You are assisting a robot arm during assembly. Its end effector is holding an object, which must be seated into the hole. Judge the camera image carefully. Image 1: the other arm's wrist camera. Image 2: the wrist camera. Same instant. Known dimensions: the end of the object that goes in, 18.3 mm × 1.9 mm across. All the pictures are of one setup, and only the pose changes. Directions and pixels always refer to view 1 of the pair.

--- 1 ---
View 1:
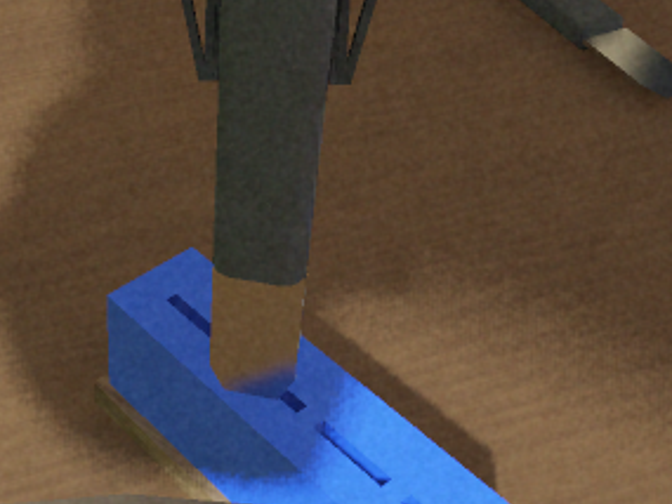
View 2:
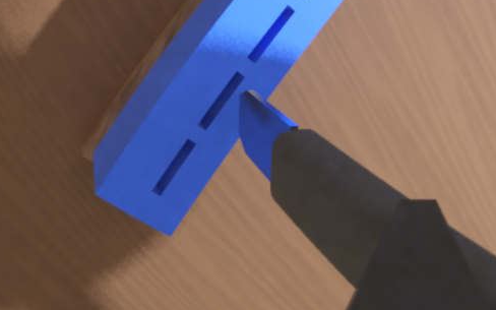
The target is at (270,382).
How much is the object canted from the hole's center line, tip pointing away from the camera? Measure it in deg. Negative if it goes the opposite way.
1
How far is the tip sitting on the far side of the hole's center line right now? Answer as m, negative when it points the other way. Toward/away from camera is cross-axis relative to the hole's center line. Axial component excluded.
-0.0052
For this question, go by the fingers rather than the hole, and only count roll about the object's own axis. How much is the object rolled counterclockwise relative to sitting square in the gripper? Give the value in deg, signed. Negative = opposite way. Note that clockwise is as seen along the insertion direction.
-9
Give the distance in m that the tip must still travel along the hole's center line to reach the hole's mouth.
0.0017 m

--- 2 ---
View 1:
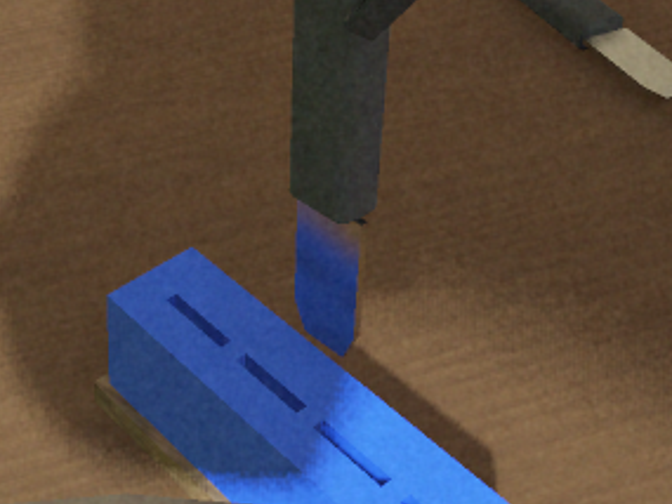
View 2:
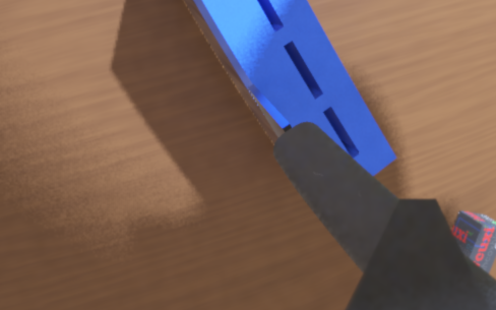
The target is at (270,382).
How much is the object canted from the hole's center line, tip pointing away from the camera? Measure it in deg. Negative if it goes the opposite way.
-5
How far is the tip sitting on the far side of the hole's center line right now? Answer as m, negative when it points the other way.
0.0131
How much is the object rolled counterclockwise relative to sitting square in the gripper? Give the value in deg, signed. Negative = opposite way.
24
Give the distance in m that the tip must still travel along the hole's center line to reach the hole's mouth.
0.0012 m

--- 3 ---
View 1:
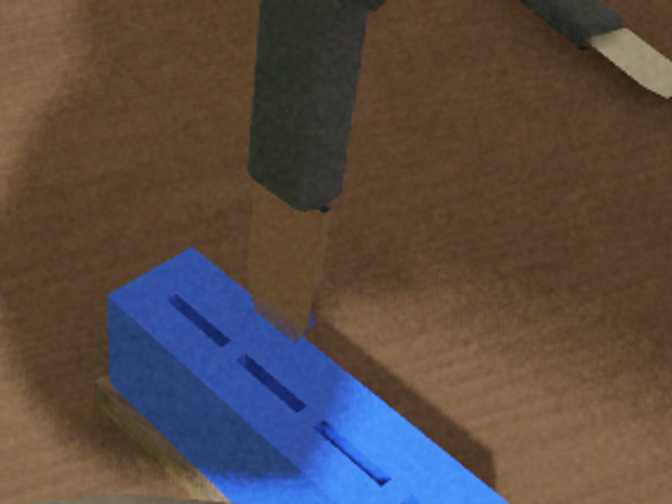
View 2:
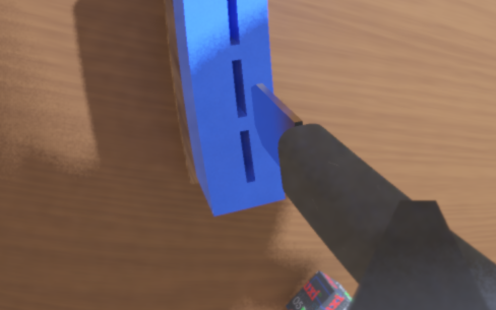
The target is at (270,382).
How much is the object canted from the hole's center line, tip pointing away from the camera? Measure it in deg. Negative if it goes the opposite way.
0
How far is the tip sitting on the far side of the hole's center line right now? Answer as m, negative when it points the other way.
0.0000
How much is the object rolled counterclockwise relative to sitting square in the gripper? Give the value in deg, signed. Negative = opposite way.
0
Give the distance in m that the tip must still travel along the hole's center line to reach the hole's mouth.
0.0180 m

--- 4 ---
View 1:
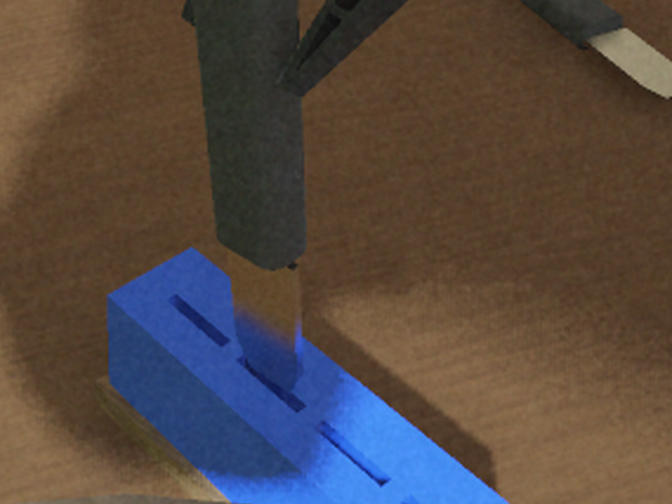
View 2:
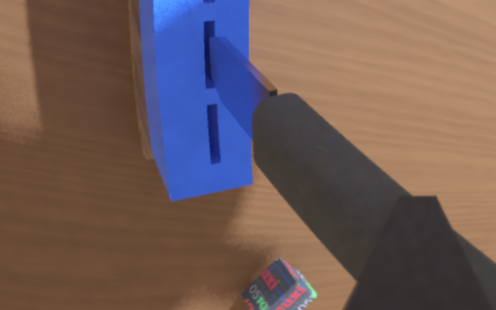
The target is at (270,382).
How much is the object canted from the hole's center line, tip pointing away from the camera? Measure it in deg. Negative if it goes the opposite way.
0
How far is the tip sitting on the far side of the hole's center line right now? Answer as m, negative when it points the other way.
-0.0001
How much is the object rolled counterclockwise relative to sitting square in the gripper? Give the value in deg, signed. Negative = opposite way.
1
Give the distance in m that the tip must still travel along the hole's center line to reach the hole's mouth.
0.0015 m

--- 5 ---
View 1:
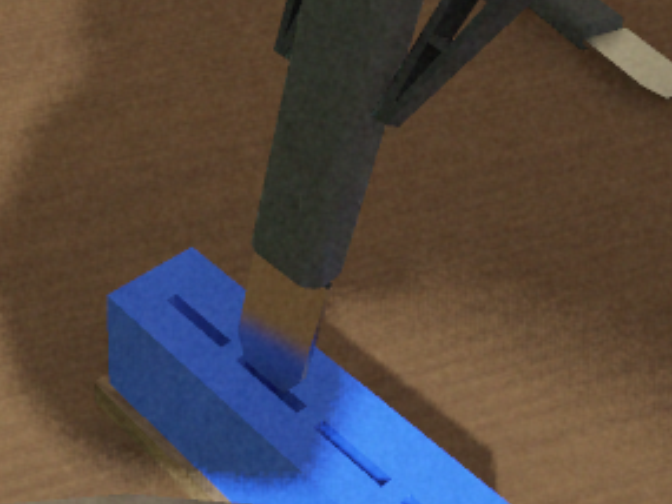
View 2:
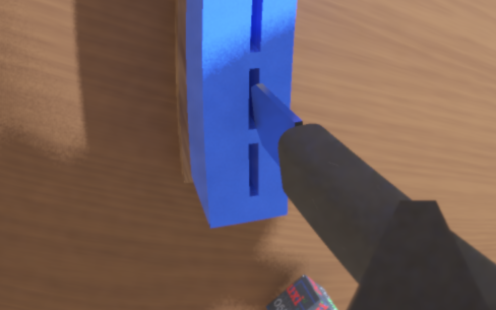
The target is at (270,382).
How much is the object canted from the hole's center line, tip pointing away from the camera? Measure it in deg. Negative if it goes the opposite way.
4
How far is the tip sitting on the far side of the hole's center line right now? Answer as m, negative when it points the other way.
0.0012
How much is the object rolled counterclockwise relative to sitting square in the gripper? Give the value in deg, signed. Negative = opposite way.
0
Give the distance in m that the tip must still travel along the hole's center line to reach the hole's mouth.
0.0008 m

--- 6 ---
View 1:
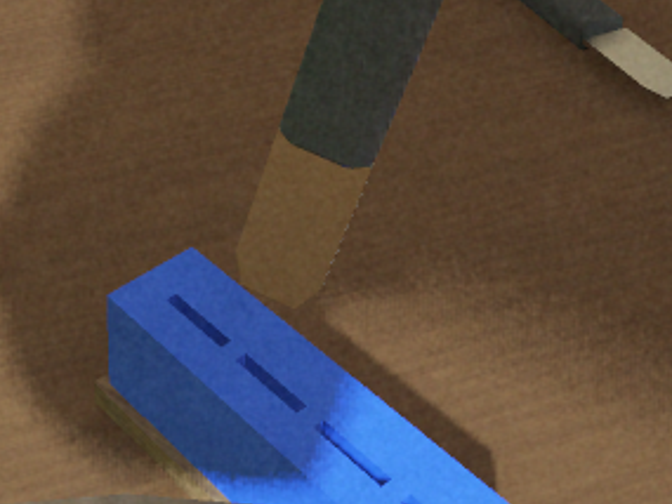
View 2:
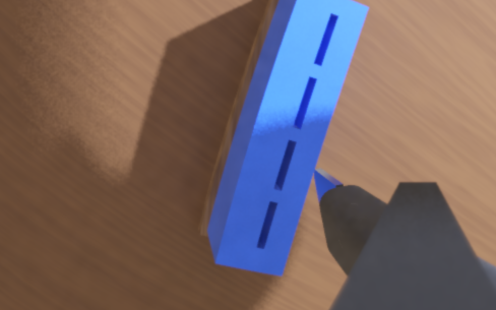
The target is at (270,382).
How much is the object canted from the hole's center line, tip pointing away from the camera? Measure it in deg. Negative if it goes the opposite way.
-3
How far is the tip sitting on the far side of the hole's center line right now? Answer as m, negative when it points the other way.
-0.0031
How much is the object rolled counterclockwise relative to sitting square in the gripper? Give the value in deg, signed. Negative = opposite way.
2
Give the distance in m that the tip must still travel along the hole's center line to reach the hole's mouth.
0.0303 m
